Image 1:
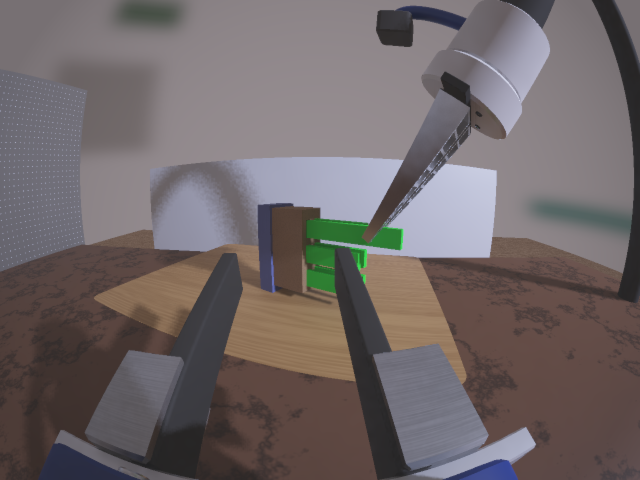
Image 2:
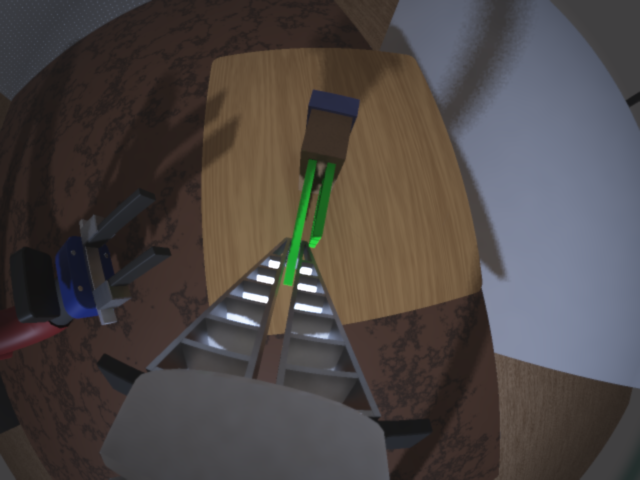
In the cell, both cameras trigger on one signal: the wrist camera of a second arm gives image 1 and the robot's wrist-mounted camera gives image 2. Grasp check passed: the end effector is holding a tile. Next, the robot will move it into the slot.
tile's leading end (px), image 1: [308, 228]
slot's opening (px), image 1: [308, 228]
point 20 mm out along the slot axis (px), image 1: [326, 230]
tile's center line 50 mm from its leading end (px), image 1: [357, 234]
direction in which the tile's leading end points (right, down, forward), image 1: [-0.84, -0.12, 0.52]
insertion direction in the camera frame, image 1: [-0.84, -0.12, 0.53]
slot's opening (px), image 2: [312, 164]
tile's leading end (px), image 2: [312, 164]
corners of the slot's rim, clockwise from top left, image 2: [308, 158], [317, 160], [315, 169], [307, 168]
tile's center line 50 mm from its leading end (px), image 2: [298, 228]
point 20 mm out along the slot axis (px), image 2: [306, 188]
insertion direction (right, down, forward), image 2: [0.18, -0.97, 0.17]
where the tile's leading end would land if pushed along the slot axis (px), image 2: [312, 164]
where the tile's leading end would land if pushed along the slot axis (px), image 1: [308, 228]
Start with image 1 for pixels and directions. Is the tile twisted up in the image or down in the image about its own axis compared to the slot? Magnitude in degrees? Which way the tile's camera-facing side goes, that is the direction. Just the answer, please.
0°
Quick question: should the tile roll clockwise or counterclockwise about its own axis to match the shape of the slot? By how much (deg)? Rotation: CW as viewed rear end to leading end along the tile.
0°
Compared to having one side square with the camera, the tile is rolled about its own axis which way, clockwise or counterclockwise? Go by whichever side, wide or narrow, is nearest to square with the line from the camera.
counterclockwise
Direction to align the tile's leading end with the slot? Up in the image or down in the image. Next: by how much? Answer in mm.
up, 0.1 mm
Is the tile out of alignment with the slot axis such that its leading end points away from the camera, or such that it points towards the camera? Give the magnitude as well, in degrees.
0°
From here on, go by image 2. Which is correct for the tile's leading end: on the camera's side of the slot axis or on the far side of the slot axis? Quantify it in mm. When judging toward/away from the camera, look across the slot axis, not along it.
far side, 0.1 mm
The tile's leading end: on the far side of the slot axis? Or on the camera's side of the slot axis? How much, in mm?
far side, 0.1 mm
